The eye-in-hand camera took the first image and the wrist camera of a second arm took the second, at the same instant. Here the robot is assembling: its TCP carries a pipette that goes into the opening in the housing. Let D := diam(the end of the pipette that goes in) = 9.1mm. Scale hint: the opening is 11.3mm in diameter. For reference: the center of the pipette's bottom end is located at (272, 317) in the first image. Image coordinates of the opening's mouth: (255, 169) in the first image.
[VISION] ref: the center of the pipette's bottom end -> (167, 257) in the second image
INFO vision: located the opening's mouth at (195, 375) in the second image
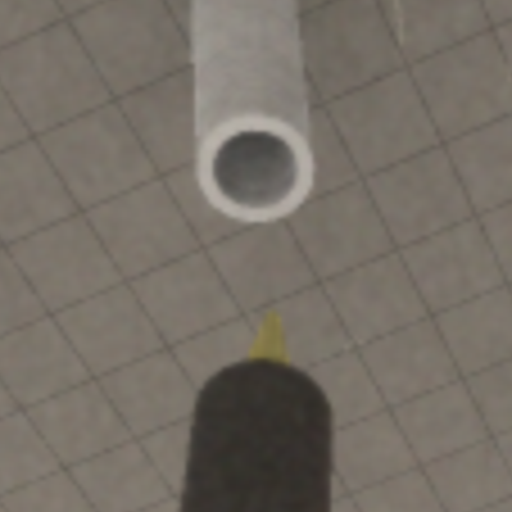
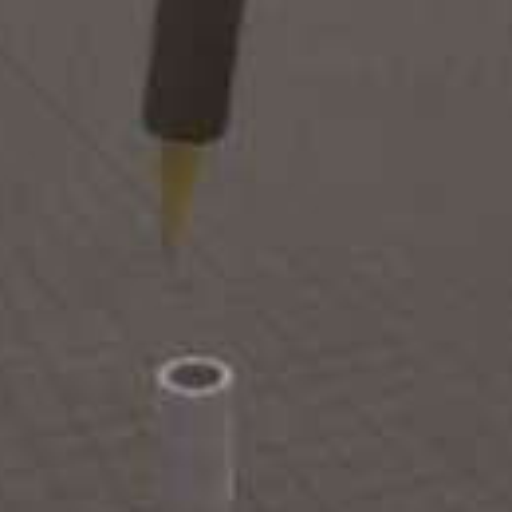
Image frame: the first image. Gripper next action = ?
Tilt the pipette's tail end 4° right and 7° to the far side, pivoting on its tip. Shift the pipette 0.8 mm left and 5.3 mm to the near side. Then guide it straight in.
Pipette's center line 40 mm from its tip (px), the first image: (258, 485)
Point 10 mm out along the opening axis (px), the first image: (258, 209)
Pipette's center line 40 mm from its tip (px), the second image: (193, 54)
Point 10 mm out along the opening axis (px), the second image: (195, 331)
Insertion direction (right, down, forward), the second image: [-0.03, 0.86, 0.51]
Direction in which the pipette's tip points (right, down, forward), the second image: [-0.15, 0.89, 0.43]
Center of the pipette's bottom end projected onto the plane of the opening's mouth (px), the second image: (169, 377)
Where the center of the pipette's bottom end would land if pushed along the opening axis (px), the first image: (264, 205)
